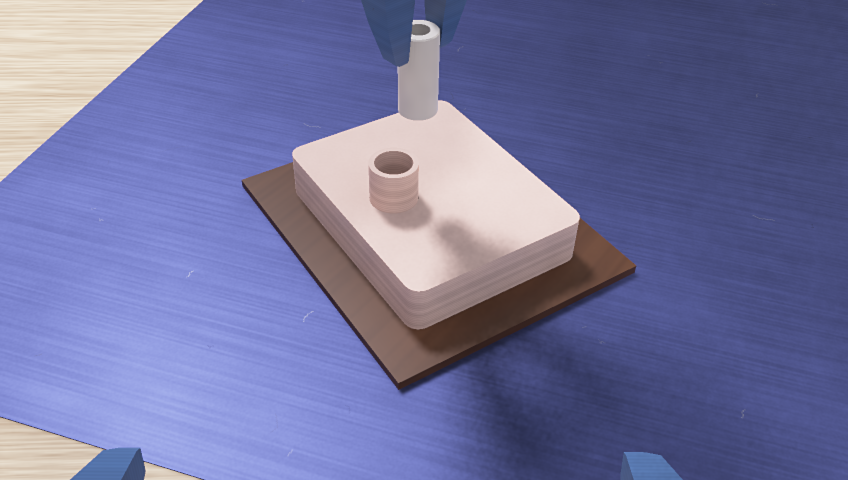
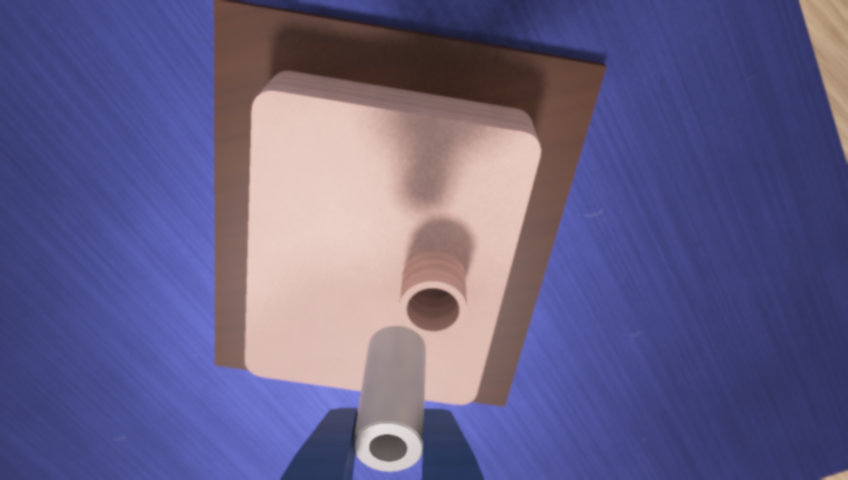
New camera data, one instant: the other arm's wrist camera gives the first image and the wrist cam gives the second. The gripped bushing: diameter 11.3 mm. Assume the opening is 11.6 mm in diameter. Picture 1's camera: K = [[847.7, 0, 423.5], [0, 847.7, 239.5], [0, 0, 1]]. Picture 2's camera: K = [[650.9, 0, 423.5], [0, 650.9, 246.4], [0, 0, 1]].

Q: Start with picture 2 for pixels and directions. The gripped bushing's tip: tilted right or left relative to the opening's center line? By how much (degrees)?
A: Left, 1 deg
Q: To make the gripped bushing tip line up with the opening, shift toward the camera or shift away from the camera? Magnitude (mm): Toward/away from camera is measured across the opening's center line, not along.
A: Away, 2.4 mm
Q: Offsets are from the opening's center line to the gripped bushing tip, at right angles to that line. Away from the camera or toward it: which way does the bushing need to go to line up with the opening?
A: away
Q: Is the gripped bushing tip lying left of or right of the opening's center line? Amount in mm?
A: Left, 6.8 mm
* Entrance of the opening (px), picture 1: x=393, y=162
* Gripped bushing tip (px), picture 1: x=417, y=109
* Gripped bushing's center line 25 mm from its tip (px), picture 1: x=418, y=29
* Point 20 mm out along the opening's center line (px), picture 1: x=393, y=105
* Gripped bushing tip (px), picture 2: x=396, y=349
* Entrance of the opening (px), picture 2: x=433, y=310
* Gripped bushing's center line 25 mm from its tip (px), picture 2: x=388, y=448
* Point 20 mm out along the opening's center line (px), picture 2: x=430, y=370
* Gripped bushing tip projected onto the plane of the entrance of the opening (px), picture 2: x=402, y=298
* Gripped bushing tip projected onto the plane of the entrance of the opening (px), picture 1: x=416, y=158
